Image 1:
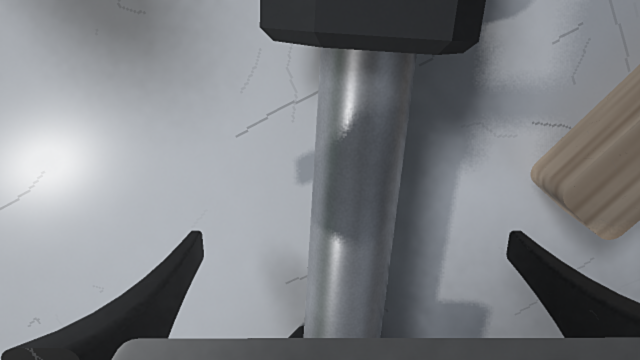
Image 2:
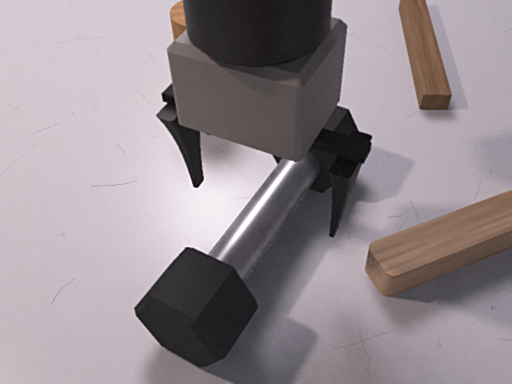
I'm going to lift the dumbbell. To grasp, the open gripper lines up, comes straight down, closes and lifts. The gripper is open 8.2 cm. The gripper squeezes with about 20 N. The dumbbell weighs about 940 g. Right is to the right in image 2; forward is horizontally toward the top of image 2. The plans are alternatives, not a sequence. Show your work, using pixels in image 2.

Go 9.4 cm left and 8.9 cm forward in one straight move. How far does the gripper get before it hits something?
Path of the gripper's tip: [263, 206] to [122, 110]
Height above the table: 3.3 cm to 3.3 cm
After 3.4 cm, a finger hits the dumbbell at [286, 196].
Answer: About 3.4 cm

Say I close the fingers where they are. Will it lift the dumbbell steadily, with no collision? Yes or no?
Open fingertips: [200, 184] and [331, 231]
Their height above the table: 3.3 cm
Way in: clear.
The fingers overlap it by 0.3 cm from their tips.
They meet a corner or a slope.
That's too steep for friction to hold.
Answer: No

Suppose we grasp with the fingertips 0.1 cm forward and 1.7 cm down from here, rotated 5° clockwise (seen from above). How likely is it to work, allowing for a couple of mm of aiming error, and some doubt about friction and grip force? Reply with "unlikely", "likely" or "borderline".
Open fingertips: [207, 199] and [326, 254]
Their height above the table: 1.5 cm
Way in: clear.
The fingers overlap it by 2.0 cm from their tips.
Width at the pads: 2.3 cm
Once gripped, the pads press on it head-on.
Weight: about 940 g
Center of mass: [263, 216], 0.0 cm horizontally from the middle of where it's gripped
The pads can hold that.
Answer: likely
